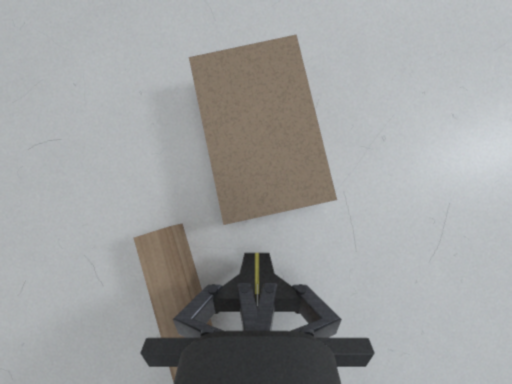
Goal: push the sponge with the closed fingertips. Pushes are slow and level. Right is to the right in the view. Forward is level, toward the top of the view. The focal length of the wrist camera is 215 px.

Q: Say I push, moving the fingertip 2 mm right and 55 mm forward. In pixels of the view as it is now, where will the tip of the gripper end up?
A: [261, 167]

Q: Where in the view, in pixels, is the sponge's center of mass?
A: [260, 134]

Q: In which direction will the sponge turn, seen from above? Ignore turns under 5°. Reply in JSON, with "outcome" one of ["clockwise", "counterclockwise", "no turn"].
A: {"outcome": "no turn"}

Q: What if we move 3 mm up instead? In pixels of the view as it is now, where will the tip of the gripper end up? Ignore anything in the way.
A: [257, 260]

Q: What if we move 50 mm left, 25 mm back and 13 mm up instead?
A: [160, 313]

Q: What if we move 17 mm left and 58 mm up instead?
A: [206, 301]

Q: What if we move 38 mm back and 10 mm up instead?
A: [257, 335]

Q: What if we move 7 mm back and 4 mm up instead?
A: [257, 272]
